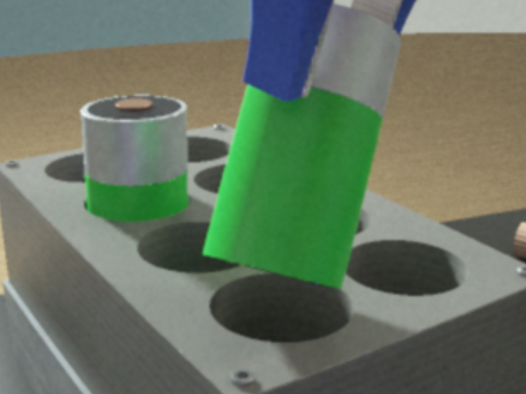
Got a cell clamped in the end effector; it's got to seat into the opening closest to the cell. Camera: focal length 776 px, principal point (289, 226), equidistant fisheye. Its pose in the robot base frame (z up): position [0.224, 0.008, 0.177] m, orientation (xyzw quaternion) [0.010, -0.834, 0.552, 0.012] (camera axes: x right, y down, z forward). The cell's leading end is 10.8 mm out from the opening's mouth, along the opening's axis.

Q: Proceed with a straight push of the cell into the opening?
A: Not yet. Swing the cell's back end 13 degrees left and 27 degrees closer to the camera, pivoting on its lower end. Move the cell 0.0025 m right and 0.0045 m farther from the camera. Then push it straight in.
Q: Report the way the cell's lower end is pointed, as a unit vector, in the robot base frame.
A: [0.22, 0.44, -0.87]
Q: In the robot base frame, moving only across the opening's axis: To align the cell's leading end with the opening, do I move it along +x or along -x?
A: -x
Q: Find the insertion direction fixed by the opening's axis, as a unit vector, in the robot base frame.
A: [0.00, 0.00, -1.00]
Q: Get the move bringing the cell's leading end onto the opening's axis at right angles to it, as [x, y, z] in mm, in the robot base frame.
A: [-2.5, -4.5, 0.0]
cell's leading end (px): (271, 273)
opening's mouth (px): (281, 305)
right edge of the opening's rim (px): (353, 306)
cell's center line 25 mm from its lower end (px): (298, 169)
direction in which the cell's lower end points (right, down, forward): [-0.25, 0.97, -0.06]
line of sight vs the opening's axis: 61 degrees
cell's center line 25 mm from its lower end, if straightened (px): (274, 170)
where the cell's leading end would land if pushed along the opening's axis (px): (271, 313)
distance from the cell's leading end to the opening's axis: 0.0051 m
